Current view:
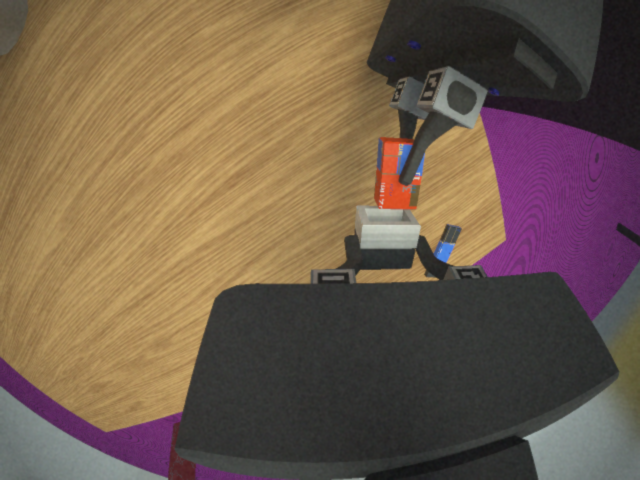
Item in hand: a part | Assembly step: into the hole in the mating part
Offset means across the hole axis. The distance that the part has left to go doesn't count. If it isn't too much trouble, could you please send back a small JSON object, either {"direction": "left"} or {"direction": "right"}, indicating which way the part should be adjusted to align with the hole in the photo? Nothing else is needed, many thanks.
{"direction": "left"}
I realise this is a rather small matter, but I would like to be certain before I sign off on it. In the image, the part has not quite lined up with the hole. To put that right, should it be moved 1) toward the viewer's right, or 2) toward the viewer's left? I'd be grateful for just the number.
2
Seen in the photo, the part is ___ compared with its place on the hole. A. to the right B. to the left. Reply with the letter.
A
